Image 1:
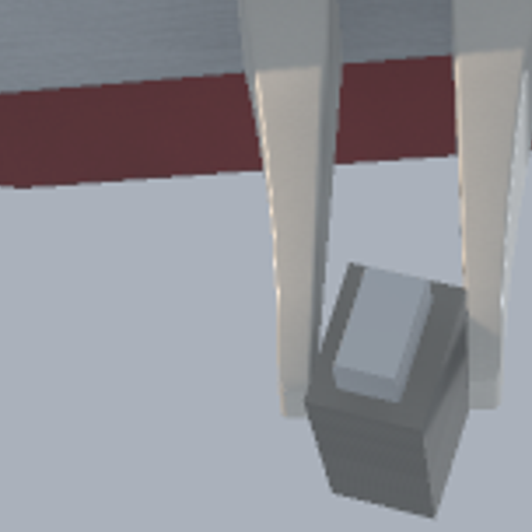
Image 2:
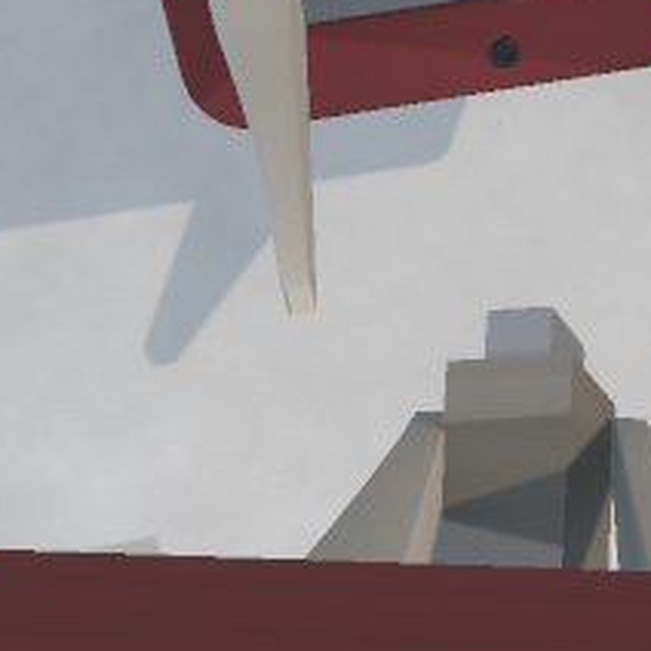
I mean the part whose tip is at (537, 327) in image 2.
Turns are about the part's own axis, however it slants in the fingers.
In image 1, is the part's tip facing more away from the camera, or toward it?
toward
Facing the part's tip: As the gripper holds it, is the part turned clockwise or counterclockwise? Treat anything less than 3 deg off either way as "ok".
clockwise
